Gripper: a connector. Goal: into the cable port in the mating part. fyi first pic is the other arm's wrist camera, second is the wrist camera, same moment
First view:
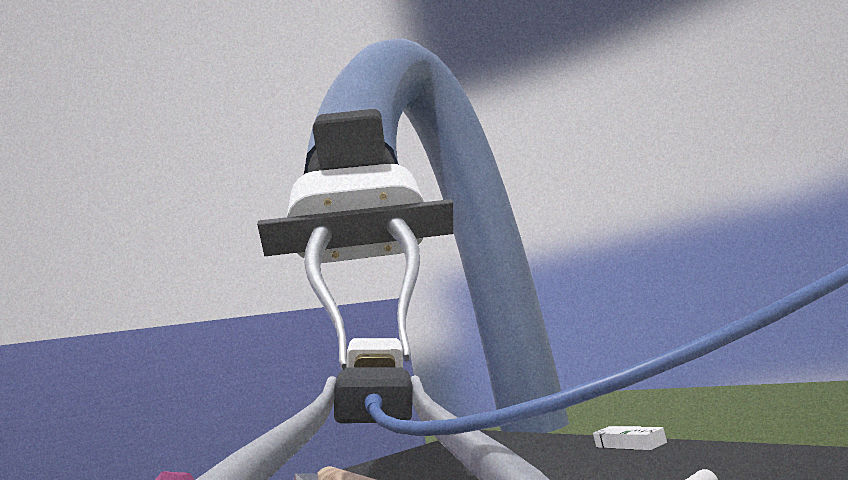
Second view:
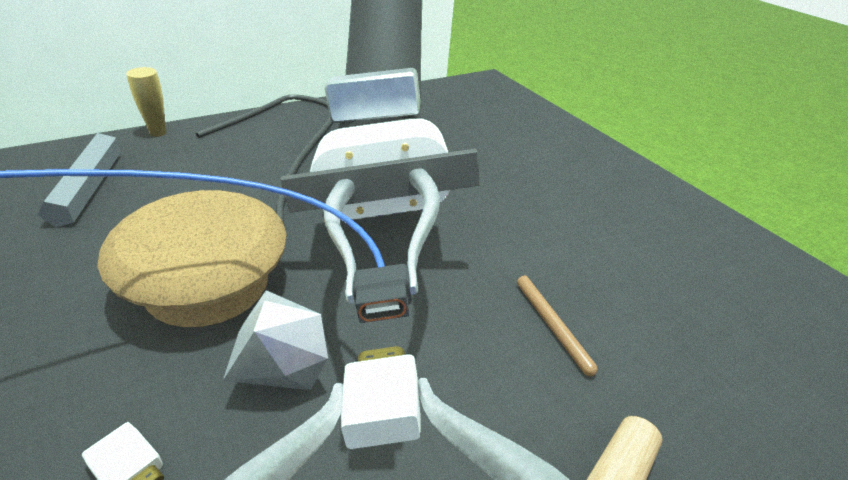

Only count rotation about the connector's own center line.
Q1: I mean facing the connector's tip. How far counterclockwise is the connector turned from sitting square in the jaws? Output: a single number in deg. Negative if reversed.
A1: -8

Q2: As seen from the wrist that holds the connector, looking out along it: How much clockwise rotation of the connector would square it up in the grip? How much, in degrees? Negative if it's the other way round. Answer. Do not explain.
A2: 8

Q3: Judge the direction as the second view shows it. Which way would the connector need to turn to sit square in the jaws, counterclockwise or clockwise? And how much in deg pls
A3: 8 degrees clockwise
